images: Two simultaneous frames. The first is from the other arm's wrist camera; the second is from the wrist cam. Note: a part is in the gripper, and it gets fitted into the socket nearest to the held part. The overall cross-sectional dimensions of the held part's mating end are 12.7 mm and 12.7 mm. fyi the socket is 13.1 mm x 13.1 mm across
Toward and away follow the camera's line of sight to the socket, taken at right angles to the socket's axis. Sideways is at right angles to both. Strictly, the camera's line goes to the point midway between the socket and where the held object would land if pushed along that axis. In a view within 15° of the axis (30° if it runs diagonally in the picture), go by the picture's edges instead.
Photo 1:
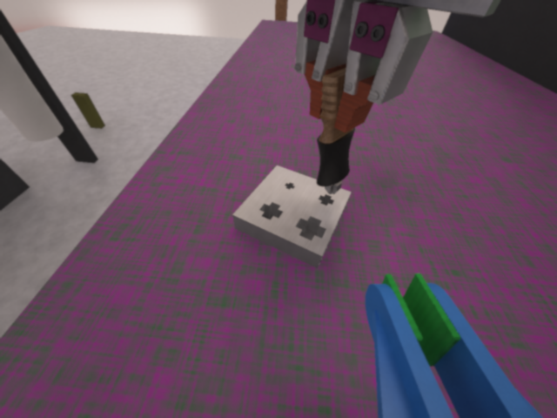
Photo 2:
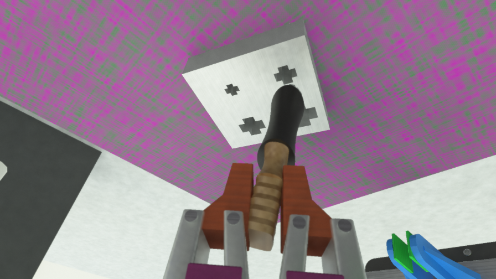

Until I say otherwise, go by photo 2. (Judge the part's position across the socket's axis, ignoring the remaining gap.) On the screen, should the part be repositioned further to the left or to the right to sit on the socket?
It should be repositioned further to the left.
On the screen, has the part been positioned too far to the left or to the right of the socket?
It has been positioned too far to the right.
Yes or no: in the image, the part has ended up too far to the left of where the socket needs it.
No
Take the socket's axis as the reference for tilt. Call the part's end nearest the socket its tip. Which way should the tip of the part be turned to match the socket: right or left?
Left
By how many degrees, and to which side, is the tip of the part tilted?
9° to the right
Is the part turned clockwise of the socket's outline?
Yes.
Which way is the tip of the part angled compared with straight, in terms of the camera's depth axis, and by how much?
Toward the camera, 2°
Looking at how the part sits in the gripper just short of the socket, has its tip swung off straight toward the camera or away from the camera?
Its tip has swung 2° toward the camera.
